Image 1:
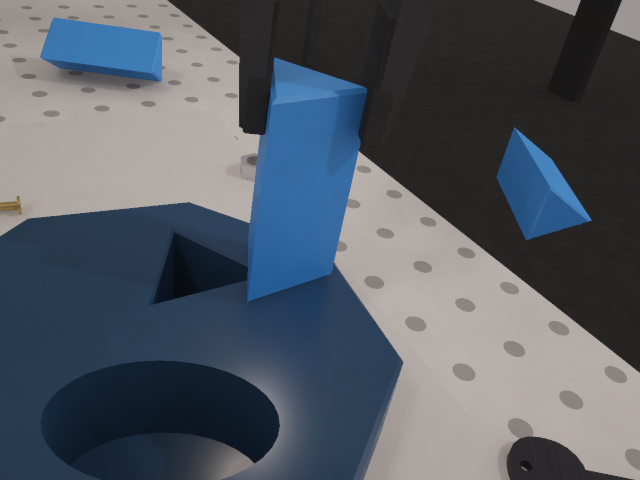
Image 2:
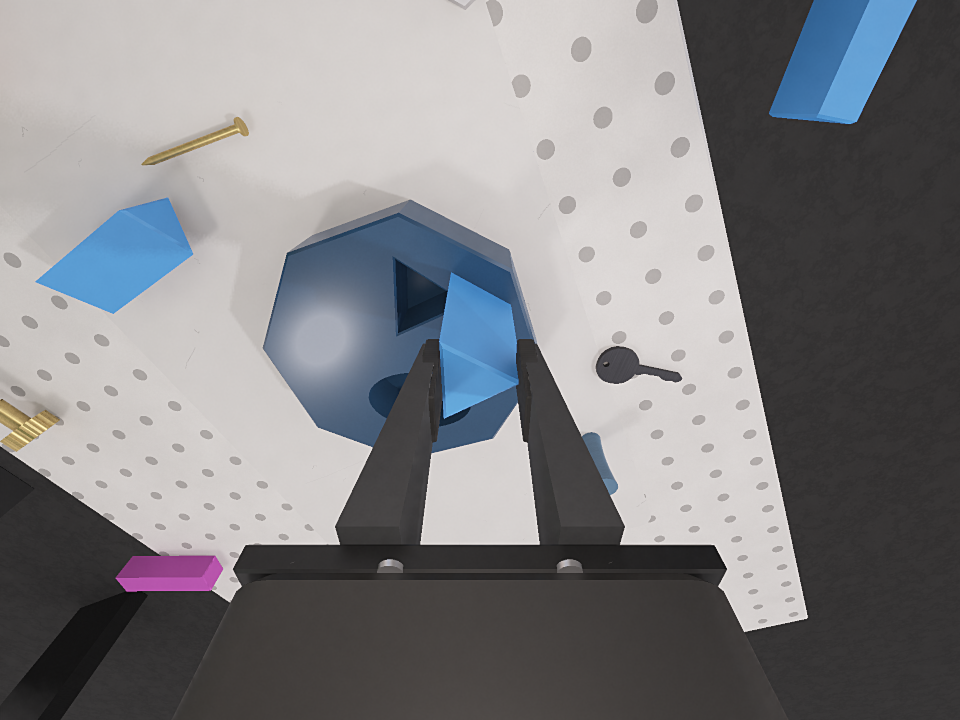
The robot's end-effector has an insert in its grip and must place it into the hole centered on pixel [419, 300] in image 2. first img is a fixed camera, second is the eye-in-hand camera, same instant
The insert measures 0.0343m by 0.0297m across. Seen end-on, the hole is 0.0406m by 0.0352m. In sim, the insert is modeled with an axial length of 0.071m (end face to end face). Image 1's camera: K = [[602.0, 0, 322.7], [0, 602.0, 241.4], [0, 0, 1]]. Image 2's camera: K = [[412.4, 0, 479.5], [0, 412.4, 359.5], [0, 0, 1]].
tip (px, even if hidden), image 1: (275,272)
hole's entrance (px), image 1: (198,266)
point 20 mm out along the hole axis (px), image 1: (200,219)
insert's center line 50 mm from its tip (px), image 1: (295,146)
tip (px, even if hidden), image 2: (471,303)
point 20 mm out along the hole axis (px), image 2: (413,317)
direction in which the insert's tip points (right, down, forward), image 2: [0.00, -0.53, 0.85]
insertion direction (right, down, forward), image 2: [0.02, -0.52, 0.86]
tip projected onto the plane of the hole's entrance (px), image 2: (471,303)
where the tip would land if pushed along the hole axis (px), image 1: (275,273)

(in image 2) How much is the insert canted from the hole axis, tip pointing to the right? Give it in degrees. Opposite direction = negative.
-1

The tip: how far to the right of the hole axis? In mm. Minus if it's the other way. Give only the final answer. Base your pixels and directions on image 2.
26.4

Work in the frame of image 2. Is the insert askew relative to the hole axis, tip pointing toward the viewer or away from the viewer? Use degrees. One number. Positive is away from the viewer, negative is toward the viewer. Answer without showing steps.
0

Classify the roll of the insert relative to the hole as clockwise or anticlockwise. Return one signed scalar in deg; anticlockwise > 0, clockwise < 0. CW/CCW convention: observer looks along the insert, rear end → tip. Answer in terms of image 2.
4

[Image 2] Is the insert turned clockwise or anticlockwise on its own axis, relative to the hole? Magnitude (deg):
anticlockwise, 4°
